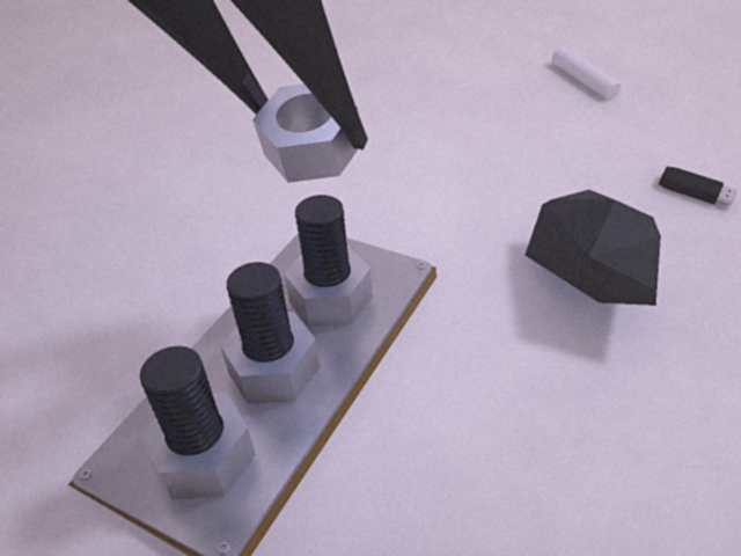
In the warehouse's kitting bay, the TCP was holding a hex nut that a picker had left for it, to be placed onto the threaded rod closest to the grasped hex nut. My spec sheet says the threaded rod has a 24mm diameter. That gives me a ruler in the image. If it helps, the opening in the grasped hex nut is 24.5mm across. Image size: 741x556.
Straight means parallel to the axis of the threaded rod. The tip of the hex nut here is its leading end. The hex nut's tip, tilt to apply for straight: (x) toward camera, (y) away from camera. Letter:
x

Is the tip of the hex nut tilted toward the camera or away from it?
away

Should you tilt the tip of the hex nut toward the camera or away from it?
toward

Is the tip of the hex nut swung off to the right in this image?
Yes.

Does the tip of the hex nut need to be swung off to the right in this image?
No.

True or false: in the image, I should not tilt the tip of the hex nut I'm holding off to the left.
False

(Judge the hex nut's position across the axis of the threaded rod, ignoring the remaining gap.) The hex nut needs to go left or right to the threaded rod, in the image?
Left

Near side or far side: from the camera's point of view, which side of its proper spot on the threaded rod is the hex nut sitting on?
Near side

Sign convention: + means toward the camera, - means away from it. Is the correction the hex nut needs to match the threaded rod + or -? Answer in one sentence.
The correction is -.

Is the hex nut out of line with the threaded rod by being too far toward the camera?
Yes
